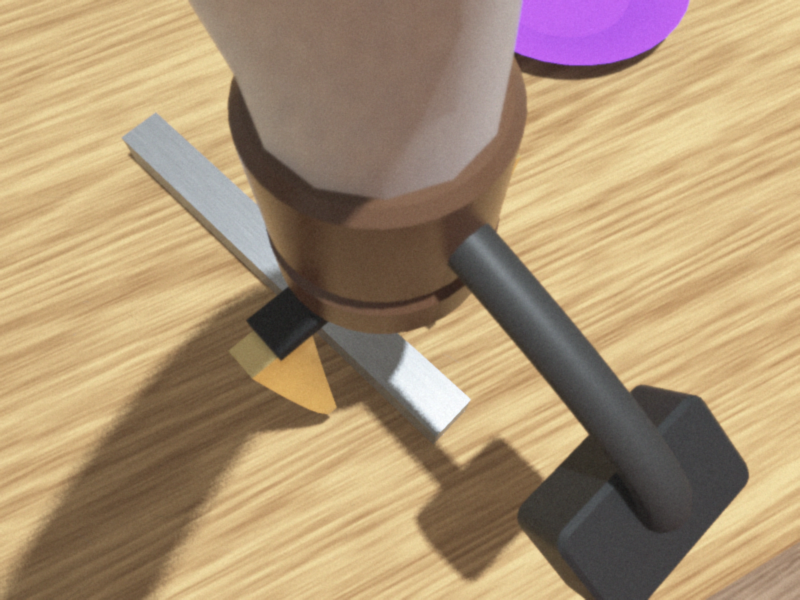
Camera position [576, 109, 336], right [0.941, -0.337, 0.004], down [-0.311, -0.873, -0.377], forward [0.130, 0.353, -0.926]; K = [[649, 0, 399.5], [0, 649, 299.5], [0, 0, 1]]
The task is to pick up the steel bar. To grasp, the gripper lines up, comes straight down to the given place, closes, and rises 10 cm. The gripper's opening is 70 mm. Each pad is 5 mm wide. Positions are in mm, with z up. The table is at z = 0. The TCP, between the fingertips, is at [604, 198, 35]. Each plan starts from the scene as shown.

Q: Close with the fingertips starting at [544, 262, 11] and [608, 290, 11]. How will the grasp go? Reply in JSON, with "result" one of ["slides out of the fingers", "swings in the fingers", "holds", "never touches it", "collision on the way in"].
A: {"result": "holds"}

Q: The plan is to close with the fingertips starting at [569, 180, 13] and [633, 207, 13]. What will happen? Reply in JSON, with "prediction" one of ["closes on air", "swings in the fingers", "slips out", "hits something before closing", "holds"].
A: {"prediction": "swings in the fingers"}

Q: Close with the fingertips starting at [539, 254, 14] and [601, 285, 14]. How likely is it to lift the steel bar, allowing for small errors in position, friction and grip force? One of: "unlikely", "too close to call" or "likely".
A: likely

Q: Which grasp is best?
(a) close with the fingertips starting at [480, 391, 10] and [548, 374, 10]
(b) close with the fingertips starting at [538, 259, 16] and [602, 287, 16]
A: (b)

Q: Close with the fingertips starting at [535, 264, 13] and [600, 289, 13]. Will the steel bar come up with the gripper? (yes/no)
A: yes

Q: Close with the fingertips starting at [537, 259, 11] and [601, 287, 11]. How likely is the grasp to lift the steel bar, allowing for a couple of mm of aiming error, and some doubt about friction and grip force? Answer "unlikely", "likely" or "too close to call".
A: likely

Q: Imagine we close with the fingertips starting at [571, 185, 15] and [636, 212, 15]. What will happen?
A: It swings in the fingers, since they grip too far from its center of mass.

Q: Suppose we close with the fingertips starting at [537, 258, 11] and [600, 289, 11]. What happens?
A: It's held firmly, and lifts cleanly.
